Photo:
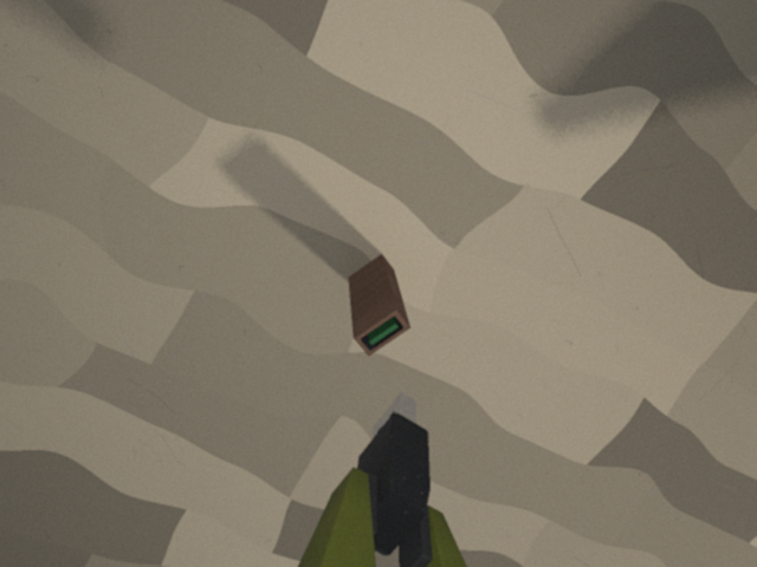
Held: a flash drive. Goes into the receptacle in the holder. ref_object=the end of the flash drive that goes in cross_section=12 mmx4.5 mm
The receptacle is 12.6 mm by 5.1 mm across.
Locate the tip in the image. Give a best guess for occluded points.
[394, 414]
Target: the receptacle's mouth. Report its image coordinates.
[382, 333]
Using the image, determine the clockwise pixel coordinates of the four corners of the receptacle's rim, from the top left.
[359, 339], [394, 315], [404, 327], [369, 351]
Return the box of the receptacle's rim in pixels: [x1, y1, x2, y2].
[359, 315, 404, 351]
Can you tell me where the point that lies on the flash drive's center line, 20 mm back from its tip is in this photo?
[391, 467]
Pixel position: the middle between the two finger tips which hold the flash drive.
[387, 498]
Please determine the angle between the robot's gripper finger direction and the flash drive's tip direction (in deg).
4
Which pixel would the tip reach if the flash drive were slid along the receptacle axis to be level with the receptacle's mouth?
[381, 339]
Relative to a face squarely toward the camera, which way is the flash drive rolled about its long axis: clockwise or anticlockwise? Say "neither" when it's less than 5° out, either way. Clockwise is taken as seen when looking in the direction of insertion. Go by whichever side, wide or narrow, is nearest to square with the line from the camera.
Clockwise
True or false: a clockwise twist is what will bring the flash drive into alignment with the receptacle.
True
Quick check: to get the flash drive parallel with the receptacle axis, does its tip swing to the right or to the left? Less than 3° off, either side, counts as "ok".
Left
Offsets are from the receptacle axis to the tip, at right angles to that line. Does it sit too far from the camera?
Yes.
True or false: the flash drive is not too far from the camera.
False
